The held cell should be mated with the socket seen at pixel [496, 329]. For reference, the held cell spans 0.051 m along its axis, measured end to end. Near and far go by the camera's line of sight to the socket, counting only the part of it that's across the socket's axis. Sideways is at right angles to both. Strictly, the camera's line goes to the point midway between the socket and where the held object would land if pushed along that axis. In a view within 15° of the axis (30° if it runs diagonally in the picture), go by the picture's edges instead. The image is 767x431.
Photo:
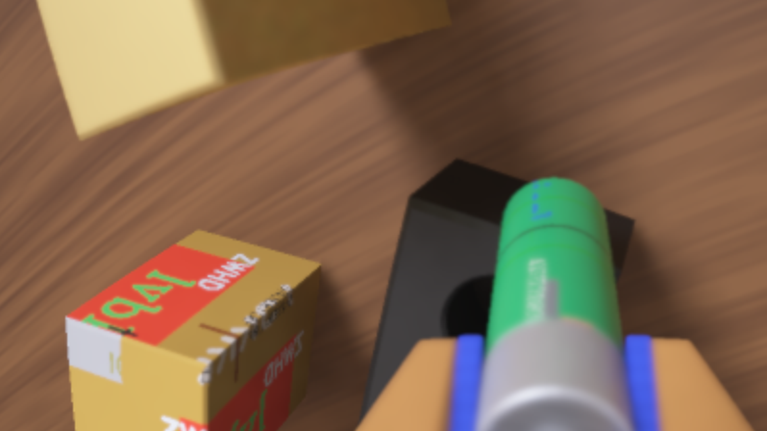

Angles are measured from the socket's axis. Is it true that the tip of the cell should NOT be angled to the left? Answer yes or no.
yes

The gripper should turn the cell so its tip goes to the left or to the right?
So the tip goes to the right.

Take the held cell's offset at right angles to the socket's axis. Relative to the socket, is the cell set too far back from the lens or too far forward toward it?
Too far forward toward the lens, 20.4 mm.

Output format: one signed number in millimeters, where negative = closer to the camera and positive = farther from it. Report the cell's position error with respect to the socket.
-20.4
